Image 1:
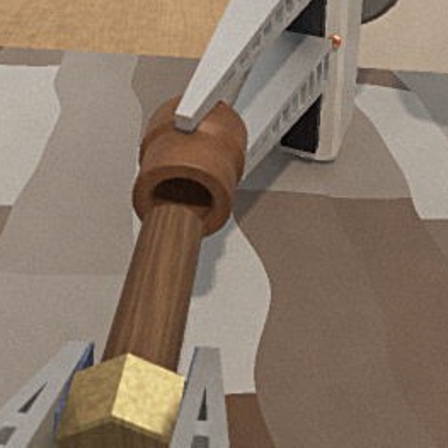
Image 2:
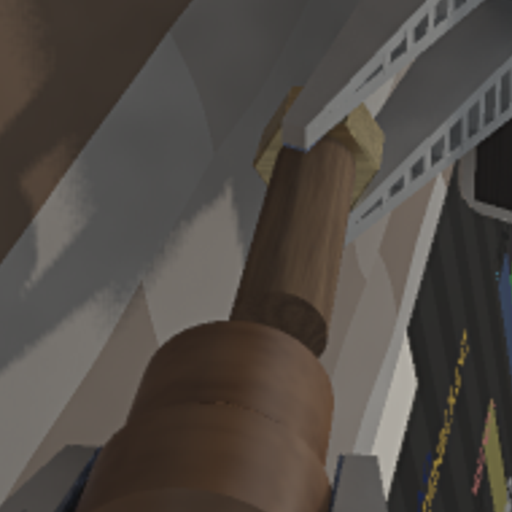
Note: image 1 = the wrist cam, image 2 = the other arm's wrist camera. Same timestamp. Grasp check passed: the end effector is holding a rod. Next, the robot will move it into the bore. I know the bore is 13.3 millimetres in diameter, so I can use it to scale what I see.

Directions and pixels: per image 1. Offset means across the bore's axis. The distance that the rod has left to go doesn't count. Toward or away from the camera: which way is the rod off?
Toward the camera

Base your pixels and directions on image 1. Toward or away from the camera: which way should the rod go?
Away from the camera
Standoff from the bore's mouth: 10 mm
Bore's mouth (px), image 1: (181, 203)
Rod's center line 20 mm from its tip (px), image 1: (151, 317)
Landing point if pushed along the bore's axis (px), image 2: (262, 397)
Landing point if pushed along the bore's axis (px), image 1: (181, 193)
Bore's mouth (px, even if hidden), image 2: (238, 396)
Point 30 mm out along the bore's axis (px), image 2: (283, 223)
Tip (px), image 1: (172, 228)
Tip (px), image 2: (277, 333)
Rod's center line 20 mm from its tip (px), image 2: (302, 226)

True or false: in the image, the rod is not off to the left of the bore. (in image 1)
False

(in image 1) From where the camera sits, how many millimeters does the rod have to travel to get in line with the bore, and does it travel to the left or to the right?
1 mm, to the right
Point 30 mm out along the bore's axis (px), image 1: (151, 330)
